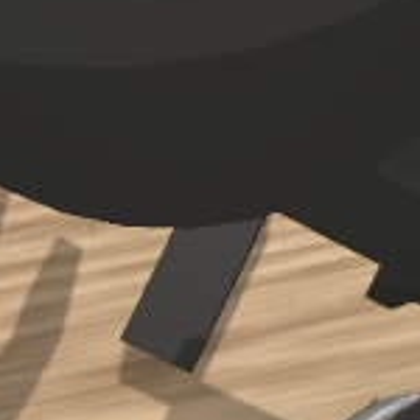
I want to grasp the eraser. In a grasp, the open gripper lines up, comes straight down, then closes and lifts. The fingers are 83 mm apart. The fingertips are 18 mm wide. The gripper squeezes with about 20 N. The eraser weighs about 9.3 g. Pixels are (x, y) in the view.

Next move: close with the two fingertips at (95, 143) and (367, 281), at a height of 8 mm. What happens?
It's held firmly, and lifts cleanly.
